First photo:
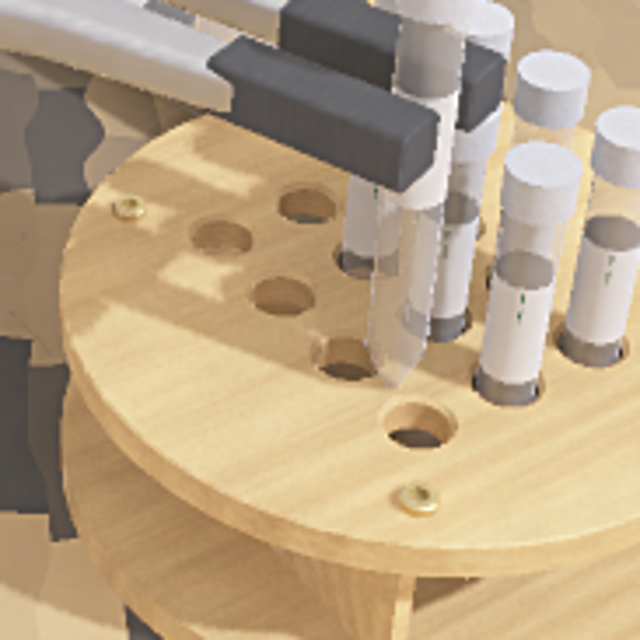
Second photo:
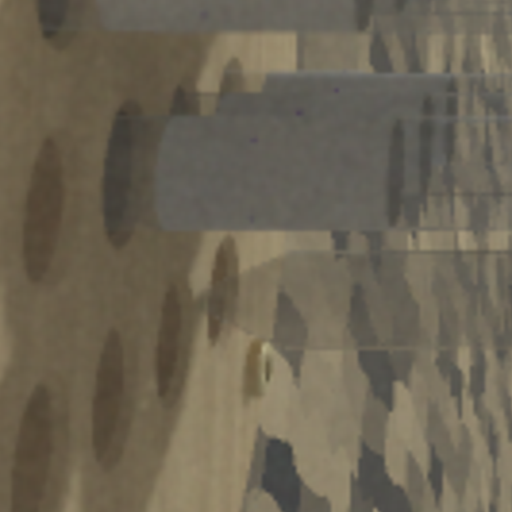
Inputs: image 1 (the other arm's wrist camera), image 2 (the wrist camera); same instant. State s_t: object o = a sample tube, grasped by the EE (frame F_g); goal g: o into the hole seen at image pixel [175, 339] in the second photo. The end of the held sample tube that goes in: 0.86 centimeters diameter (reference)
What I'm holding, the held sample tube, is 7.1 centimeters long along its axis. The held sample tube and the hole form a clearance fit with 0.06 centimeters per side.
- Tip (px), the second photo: (204,300)
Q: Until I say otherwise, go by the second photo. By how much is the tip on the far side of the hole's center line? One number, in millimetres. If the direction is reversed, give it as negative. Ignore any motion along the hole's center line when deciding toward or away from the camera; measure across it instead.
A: 8.3
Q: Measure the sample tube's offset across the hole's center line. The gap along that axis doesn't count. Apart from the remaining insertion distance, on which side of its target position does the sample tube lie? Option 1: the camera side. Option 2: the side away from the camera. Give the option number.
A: 2
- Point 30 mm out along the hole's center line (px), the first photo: (364,194)
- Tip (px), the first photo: (391,385)
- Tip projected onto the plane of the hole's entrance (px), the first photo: (391,386)
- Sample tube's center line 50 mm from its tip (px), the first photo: (424,99)
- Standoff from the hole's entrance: 0.2 mm
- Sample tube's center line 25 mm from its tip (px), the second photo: (478,299)
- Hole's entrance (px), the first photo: (347,354)
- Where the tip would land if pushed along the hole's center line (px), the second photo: (202,300)
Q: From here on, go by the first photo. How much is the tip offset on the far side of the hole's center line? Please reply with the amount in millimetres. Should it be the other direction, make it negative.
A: -5.7
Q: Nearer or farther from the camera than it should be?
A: nearer
